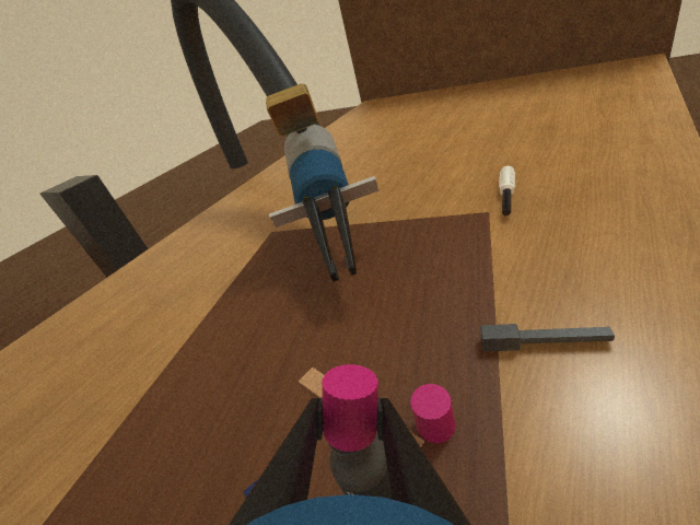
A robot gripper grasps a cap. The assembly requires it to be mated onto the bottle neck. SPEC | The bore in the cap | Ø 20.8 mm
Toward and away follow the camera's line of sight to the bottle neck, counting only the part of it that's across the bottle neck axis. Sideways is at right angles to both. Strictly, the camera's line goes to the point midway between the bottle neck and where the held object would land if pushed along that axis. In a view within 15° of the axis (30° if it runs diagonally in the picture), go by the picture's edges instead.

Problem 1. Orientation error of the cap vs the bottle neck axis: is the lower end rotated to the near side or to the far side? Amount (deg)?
Near side, 10°
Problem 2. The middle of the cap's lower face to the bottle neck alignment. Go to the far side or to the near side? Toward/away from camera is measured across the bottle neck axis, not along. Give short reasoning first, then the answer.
Lower end at [350, 430], bottle neck at [347, 434]
Gap along the axis ≈ 9.2 mm
Pushed straight on, it lands at [354, 440]
Its miss has a component of 8.9 px to the near side
Scale that way ≈ 1.89 px/mm
Offset = 8.9 / 1.89 = 4.7 mm
Final answer: Far side
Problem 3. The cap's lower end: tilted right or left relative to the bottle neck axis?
Left
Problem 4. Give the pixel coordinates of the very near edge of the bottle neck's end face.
[355, 451]
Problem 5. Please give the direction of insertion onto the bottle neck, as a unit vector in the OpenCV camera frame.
[0.25, 0.80, 0.55]
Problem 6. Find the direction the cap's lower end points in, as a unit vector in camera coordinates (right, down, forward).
[0.00, 0.95, 0.32]
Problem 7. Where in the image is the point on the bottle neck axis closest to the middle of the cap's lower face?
[342, 424]
